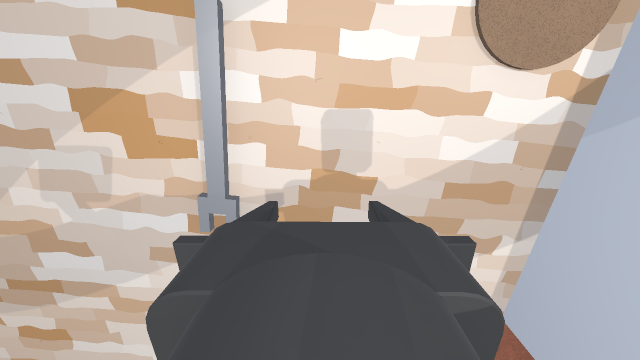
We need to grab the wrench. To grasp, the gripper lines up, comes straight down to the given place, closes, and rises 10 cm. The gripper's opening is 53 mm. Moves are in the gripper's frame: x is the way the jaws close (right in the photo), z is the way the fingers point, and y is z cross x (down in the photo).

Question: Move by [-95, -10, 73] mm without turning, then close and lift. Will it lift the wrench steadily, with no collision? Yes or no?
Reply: Yes

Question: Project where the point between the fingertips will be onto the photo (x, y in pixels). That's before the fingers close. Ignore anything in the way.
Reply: [214, 161]

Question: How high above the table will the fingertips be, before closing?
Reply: 6 mm

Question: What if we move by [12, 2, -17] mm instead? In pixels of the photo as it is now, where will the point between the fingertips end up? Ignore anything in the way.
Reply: [346, 226]

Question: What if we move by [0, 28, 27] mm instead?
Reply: [323, 227]

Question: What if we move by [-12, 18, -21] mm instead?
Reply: [301, 257]

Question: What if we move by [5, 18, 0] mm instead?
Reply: [331, 235]

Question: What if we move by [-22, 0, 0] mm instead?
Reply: [285, 208]

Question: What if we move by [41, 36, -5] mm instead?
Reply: [389, 265]

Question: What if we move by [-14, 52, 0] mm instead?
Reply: [302, 279]

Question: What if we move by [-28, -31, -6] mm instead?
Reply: [269, 161]
